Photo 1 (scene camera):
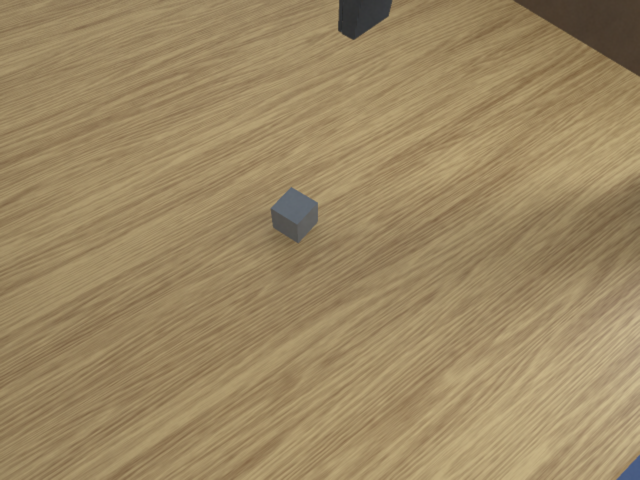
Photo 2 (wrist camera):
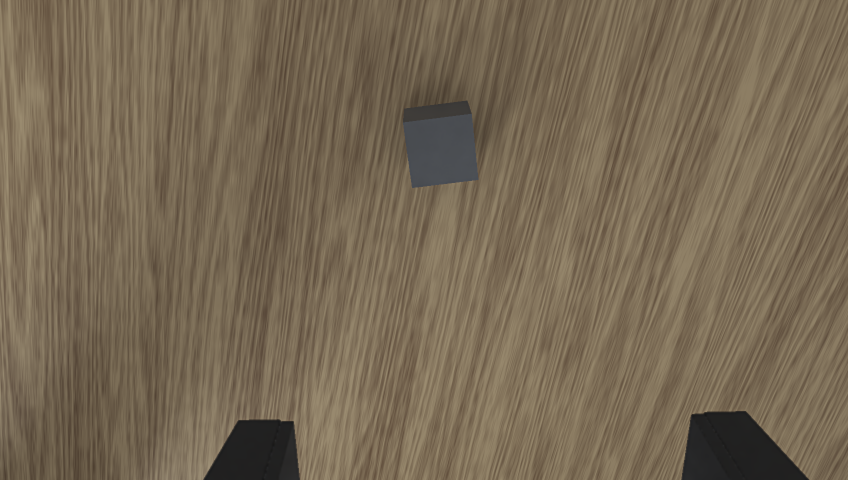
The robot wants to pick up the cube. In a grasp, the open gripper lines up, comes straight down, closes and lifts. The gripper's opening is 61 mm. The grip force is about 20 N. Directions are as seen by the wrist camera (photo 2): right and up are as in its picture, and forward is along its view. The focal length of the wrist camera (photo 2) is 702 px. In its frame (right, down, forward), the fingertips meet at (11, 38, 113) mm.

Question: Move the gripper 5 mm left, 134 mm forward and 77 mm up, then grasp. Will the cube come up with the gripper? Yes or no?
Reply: Yes

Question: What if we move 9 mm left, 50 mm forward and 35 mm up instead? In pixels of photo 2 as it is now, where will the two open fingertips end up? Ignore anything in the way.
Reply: (301, 253) and (565, 248)

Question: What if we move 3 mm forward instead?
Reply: (303, 474) and (674, 467)

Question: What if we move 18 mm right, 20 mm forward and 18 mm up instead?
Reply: (413, 346) and (735, 341)
